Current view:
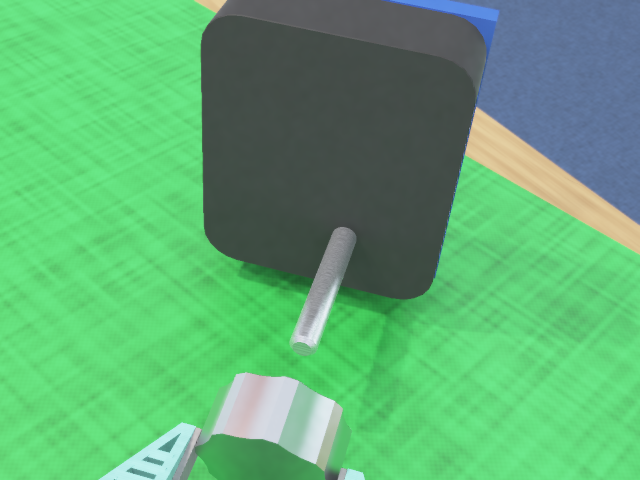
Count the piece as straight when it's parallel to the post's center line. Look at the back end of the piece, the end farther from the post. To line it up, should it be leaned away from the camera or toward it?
Toward it
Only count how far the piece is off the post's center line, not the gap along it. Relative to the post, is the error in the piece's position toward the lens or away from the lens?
Toward the lens
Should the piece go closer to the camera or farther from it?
Farther
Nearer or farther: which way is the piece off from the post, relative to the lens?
Nearer
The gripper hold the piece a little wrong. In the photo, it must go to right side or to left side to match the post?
Left side
